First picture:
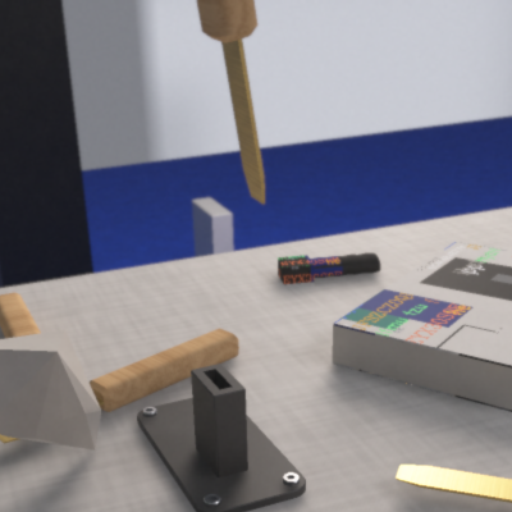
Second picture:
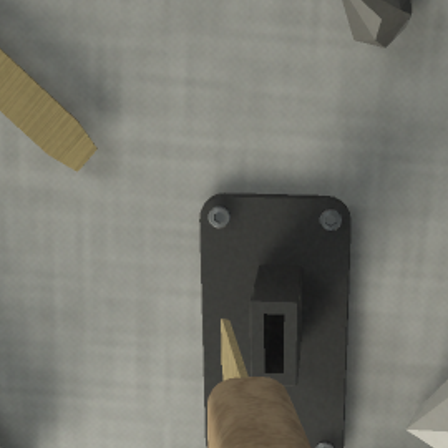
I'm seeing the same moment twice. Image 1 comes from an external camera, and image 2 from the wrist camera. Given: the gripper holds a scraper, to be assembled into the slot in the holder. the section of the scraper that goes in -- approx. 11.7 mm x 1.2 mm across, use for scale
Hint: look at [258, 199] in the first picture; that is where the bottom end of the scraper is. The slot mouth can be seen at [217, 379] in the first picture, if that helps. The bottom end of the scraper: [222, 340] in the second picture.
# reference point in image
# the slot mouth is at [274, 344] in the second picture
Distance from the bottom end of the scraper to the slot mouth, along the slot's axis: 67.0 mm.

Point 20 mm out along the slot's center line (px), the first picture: [215, 325]
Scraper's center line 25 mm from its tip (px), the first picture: [243, 113]
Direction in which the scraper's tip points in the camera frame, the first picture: [0.20, 0.81, 0.55]
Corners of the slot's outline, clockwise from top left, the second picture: [264, 313], [284, 314], [283, 373], [264, 373]
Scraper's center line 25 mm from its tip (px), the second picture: [235, 382]
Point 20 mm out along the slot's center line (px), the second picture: [269, 372]
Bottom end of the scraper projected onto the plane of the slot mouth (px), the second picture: [249, 247]
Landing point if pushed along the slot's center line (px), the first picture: [262, 405]

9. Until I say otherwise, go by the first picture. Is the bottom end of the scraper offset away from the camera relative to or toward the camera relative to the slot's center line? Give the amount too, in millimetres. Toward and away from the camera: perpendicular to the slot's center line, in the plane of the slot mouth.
Toward, 20 mm

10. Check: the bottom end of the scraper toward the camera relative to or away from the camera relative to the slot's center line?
Toward

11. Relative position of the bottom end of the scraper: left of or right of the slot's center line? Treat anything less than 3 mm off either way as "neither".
Right

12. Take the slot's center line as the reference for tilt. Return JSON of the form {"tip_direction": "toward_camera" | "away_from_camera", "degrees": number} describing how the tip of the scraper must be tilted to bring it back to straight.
{"tip_direction": "toward_camera", "degrees": 7}

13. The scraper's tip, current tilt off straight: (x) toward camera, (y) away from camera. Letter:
y

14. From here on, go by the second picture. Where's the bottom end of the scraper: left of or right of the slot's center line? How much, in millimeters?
Left, 11 mm

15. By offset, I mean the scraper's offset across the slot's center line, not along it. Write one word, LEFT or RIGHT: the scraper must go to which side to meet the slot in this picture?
RIGHT
